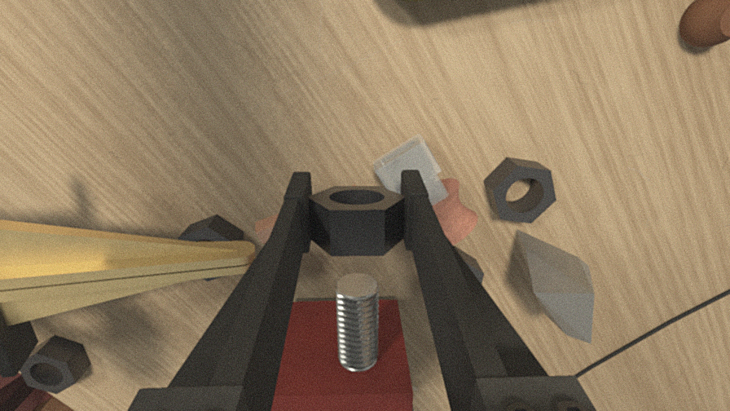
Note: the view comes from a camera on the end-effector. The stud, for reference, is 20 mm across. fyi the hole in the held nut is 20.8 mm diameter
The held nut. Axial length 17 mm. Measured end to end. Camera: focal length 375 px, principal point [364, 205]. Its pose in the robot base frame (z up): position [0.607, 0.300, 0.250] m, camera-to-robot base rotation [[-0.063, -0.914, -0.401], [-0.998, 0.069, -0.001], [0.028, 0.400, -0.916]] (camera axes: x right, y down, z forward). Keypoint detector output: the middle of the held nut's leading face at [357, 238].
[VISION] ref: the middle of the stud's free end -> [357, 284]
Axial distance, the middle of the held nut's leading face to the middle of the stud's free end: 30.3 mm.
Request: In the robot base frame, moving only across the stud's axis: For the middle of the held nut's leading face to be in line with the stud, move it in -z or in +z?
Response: -z

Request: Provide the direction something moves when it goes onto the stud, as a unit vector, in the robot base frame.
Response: [-1.00, 0.06, 0.00]

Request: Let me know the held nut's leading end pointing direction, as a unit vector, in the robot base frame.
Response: [-0.99, 0.07, 0.11]

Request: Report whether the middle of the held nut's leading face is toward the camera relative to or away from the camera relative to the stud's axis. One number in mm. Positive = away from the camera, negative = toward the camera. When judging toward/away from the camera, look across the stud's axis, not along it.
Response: -12.8

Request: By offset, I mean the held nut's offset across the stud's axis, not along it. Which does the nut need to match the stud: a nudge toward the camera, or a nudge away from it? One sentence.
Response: It needs a nudge away from the camera.

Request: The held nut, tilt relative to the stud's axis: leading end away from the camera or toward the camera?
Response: toward

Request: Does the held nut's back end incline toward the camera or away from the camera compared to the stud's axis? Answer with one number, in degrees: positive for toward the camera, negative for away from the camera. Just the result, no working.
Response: -6.3

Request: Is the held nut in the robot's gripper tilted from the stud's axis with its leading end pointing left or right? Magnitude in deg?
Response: 0.6° left

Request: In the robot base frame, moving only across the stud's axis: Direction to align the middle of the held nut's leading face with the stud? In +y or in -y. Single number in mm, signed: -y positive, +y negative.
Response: -0.3

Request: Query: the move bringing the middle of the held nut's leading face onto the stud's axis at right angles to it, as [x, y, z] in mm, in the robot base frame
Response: [0.0, 0.3, -12.8]
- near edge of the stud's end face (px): [357, 296]
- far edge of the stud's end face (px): [356, 273]
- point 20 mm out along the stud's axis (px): [356, 245]
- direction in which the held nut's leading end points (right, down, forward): [0.00, 0.95, 0.30]
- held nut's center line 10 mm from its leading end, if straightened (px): [356, 215]
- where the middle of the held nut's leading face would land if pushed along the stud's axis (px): [357, 302]
